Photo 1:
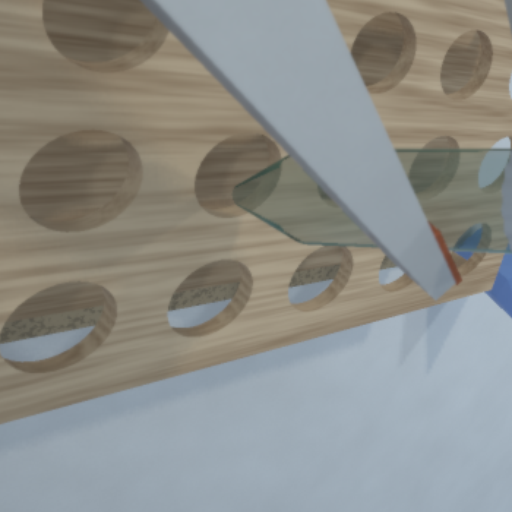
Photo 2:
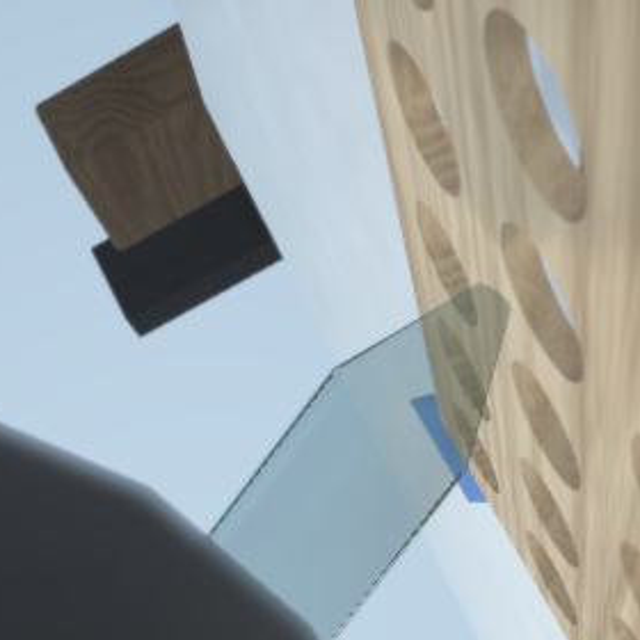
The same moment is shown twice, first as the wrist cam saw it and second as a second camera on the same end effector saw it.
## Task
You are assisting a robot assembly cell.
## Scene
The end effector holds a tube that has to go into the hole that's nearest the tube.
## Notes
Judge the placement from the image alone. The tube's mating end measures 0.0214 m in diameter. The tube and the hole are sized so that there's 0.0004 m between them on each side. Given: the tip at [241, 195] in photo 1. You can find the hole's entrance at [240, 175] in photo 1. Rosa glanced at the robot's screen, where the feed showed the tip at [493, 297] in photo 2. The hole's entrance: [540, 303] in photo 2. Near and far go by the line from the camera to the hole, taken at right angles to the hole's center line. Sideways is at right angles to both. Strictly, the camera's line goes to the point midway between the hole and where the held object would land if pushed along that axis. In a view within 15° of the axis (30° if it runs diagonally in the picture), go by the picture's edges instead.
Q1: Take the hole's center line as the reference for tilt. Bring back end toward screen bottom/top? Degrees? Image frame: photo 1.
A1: Toward screen bottom, 24.7°
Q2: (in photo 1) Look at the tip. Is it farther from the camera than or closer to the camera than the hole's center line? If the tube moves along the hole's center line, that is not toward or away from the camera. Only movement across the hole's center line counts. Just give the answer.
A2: Closer
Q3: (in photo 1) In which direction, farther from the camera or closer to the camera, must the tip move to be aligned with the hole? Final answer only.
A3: Farther
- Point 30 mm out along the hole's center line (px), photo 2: [328, 416]
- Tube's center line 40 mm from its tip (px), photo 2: [299, 551]
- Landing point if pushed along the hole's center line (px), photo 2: [531, 277]
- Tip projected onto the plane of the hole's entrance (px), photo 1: [227, 185]
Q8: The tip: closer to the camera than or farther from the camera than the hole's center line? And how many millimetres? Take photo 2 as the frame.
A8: Closer, 1 mm
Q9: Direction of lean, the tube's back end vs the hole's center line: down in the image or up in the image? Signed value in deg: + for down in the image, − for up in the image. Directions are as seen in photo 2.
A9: 24.9
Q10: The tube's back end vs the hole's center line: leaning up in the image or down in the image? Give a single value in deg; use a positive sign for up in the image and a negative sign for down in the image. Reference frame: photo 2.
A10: -24.9
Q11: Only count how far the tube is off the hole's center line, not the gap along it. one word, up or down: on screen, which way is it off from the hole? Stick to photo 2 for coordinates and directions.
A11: up
